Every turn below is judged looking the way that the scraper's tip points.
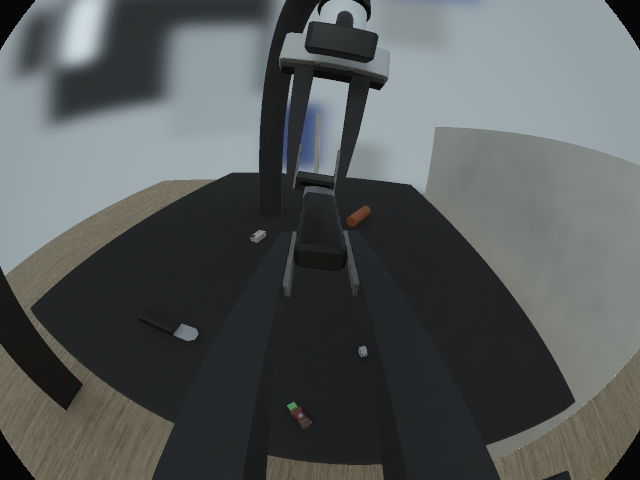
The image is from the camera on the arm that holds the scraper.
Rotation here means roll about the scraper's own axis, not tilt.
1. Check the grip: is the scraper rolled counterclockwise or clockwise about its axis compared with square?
clockwise

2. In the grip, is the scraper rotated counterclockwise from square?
no
